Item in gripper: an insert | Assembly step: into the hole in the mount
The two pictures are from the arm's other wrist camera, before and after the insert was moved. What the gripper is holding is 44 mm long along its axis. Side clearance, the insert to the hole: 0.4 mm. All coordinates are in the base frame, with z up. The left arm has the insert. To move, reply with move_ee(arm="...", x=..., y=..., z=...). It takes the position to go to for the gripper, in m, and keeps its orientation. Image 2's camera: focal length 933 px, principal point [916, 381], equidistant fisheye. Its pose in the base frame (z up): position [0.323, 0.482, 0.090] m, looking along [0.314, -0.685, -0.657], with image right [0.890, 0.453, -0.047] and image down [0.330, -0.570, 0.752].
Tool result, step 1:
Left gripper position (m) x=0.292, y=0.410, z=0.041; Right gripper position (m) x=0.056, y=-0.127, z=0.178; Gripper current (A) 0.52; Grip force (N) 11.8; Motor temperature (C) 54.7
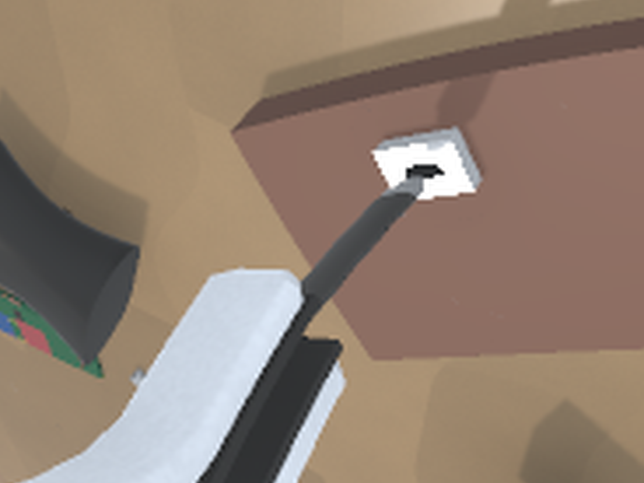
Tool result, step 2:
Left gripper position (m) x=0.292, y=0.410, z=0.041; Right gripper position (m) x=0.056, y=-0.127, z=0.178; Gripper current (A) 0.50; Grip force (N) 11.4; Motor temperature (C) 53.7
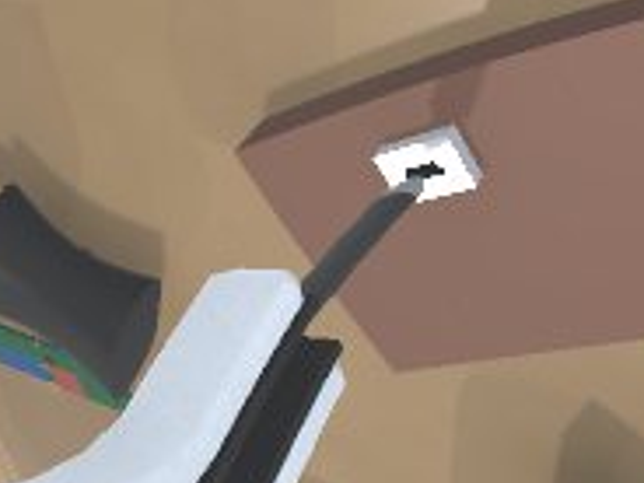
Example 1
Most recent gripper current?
0.50 A
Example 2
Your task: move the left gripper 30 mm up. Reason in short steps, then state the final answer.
Now at x=0.292, y=0.410, z=0.041
Move by x=0.000, y=0.000, z=0.030
x: 0.292 + 0.000 = 0.292
y: 0.410 + 0.000 = 0.410
z: 0.041 + 0.030 = 0.071
=> move_ee(arm="left", x=0.292, y=0.410, z=0.071)
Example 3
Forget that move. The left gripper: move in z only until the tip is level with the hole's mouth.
move_ee(arm="left", x=0.292, y=0.410, z=0.038)
